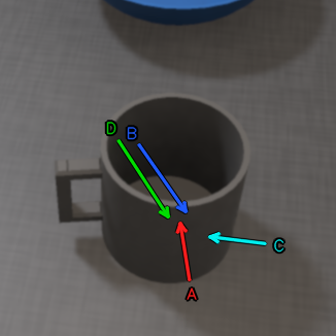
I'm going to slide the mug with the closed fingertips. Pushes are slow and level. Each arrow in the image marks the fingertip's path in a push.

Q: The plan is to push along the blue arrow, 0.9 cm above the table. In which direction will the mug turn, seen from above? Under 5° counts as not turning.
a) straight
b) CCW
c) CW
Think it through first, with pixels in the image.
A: The push goes from [139, 144] to [185, 211].
In the image, it goes mostly down.
The center of mass is at [160, 196]. Projected to the push's height, it's at [158, 219].
The push's line passes right of the center of mass.
Pushing down, right of the center of mass, turns it clockwise.
Answer: c
